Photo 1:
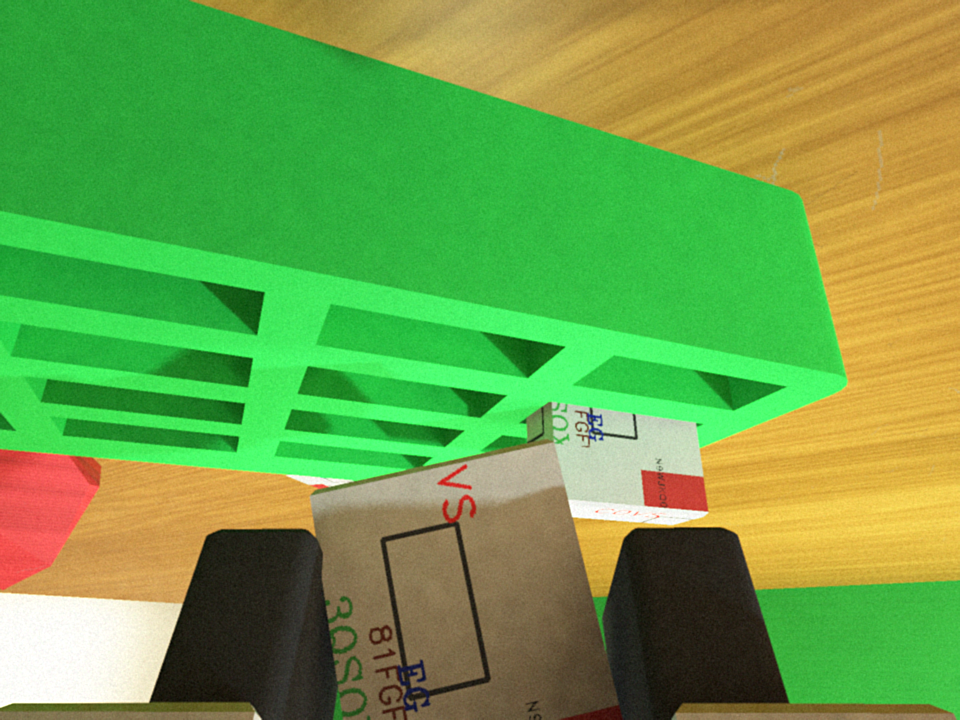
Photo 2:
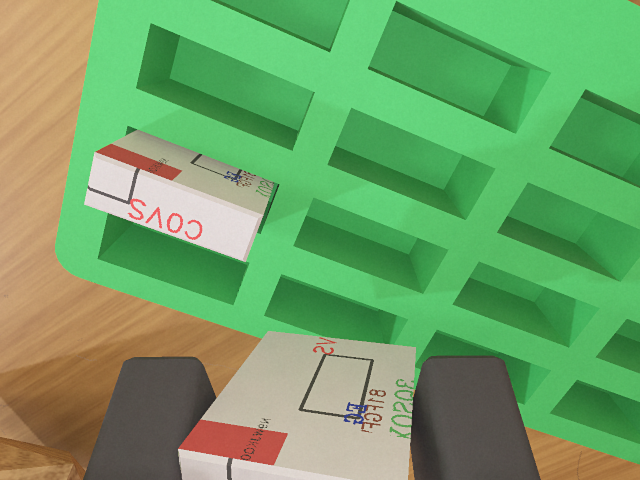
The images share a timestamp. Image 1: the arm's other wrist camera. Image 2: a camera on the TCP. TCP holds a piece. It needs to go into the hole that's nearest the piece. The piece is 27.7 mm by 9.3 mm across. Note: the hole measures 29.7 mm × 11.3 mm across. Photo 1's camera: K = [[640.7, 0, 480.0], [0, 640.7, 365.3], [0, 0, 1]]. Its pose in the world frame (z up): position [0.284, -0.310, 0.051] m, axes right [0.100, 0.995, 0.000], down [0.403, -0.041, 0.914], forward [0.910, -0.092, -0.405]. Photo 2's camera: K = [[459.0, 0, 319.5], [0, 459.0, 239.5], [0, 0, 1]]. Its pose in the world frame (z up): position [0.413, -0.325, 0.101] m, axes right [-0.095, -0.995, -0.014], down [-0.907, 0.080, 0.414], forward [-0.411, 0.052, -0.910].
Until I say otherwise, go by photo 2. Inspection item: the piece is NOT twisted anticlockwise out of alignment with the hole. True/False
False

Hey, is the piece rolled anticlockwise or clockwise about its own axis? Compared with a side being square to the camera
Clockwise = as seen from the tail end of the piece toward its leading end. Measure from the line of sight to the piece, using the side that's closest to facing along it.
anticlockwise

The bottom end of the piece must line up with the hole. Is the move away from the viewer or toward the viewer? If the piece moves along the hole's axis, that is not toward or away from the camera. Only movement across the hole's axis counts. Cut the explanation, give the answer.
away

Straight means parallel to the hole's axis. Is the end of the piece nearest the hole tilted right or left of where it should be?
right

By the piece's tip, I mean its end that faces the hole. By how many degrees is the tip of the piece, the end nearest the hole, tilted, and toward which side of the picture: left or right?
12° to the right

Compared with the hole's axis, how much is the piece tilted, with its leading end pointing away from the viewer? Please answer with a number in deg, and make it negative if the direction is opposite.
10

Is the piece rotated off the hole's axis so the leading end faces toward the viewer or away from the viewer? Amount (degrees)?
away, 10 degrees

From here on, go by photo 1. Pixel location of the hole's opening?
[441, 345]

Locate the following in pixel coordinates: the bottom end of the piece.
[435, 467]

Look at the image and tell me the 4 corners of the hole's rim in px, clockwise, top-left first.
[330, 303], [566, 346], [527, 378], [315, 344]

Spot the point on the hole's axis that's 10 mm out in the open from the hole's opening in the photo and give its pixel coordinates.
[439, 420]

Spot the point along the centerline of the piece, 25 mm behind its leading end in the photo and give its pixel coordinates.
[480, 693]

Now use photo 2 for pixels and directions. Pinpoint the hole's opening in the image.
[336, 317]

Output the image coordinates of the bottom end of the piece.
[339, 359]

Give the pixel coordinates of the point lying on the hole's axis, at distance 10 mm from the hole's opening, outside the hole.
[336, 346]

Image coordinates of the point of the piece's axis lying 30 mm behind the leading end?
[295, 477]

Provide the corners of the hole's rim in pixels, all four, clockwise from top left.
[281, 273], [408, 319], [386, 357], [263, 315]

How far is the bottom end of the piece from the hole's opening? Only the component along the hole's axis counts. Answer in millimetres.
15.5 mm

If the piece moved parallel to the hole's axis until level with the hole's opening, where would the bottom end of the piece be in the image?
[337, 313]

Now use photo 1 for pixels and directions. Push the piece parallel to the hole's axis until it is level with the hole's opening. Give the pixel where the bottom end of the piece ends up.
[438, 349]

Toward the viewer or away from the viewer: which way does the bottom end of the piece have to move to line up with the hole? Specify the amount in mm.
toward, 1.0 mm

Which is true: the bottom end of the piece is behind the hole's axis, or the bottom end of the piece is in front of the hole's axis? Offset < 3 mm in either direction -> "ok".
ok

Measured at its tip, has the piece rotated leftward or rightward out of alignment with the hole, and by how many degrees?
Leftward, 13°

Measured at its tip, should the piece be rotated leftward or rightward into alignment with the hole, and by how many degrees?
Rightward, 13°
